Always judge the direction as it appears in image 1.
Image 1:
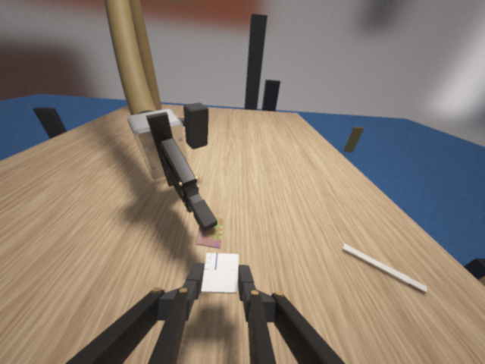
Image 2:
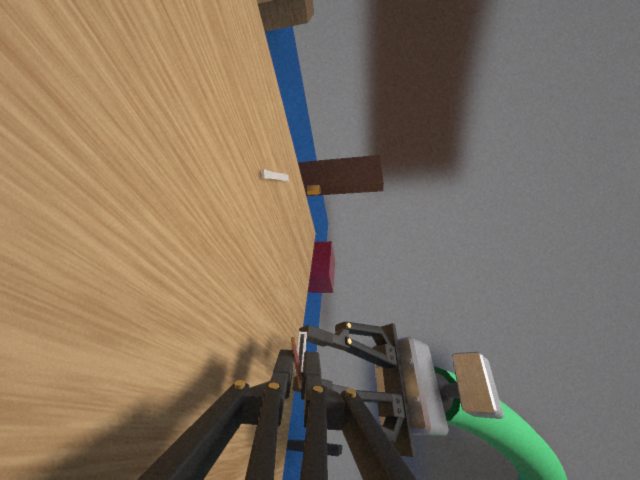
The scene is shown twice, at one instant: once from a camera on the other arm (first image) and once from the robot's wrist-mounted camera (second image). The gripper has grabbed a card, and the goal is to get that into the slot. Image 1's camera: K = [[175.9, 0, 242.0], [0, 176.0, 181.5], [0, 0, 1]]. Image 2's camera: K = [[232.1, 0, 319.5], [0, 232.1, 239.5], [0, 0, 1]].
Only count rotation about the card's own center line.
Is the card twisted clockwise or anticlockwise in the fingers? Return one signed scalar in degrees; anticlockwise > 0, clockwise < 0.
-19
